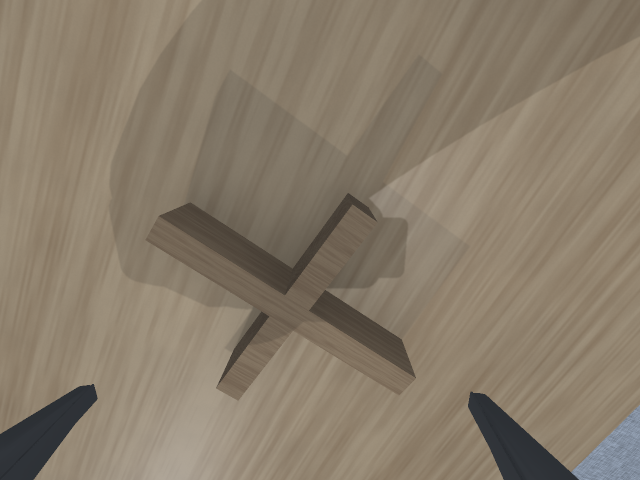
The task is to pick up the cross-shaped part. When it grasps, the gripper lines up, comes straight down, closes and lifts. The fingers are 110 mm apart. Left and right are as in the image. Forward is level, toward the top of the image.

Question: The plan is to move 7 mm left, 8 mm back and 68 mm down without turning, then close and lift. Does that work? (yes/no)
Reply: yes
